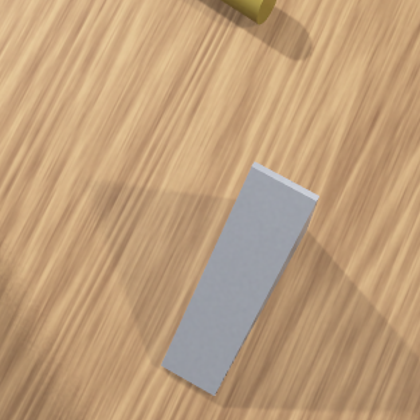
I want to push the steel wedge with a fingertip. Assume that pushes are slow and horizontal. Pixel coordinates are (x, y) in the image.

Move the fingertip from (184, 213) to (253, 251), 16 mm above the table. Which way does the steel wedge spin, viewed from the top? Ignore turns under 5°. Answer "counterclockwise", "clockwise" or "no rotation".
clockwise
